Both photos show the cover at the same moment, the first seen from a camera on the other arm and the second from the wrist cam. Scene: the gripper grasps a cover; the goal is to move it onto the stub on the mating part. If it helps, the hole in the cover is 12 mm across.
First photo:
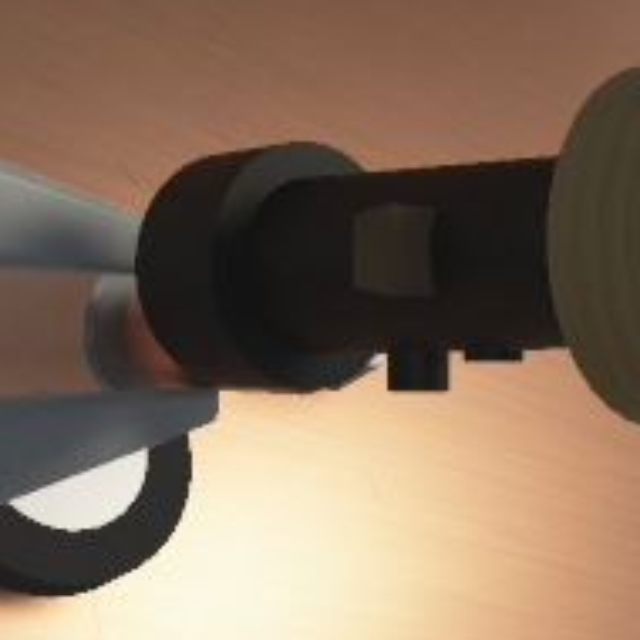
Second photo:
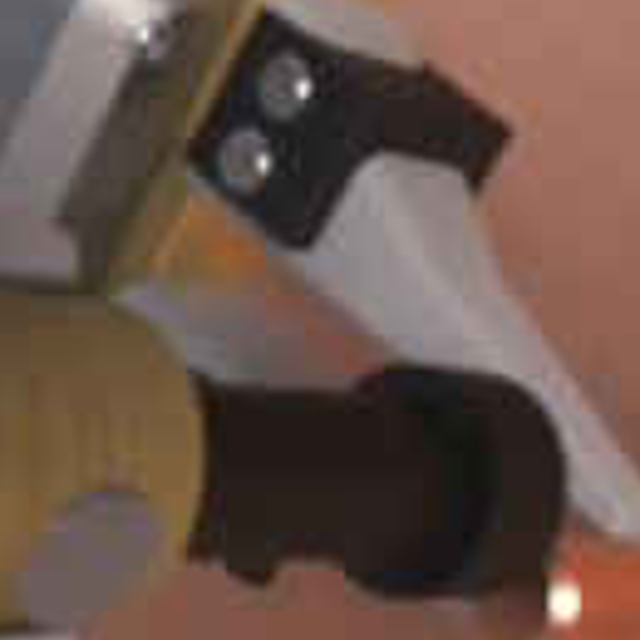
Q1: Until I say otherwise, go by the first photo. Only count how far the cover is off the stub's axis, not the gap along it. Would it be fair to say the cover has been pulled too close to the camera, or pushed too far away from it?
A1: pulled

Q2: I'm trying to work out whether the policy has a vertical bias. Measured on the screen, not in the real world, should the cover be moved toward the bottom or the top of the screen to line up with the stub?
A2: Bottom
